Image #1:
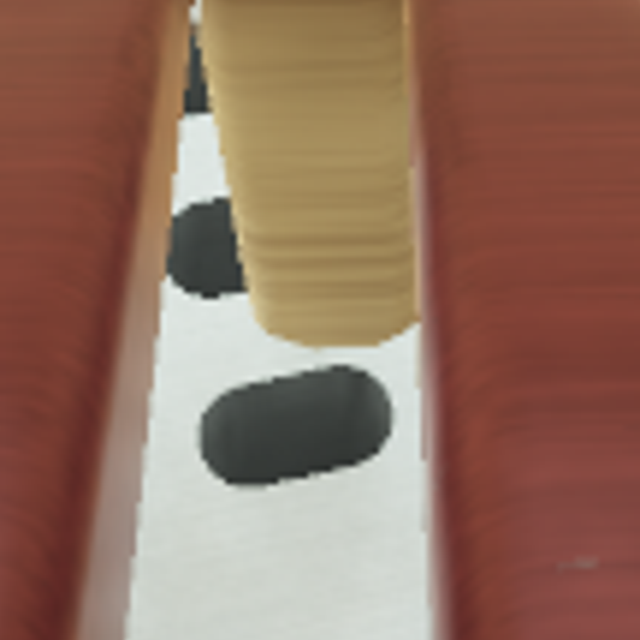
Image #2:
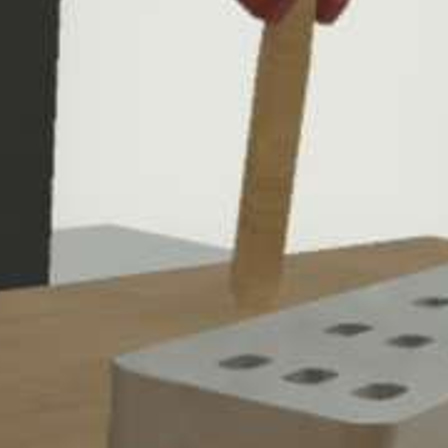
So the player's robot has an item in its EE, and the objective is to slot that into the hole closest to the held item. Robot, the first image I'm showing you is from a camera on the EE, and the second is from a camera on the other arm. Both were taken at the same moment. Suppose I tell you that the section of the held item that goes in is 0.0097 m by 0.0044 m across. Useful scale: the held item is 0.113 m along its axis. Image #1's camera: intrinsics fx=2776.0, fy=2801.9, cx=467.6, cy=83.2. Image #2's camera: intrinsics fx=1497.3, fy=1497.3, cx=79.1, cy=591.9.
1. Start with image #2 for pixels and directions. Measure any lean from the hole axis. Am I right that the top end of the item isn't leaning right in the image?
No
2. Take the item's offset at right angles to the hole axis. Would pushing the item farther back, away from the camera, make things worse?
No
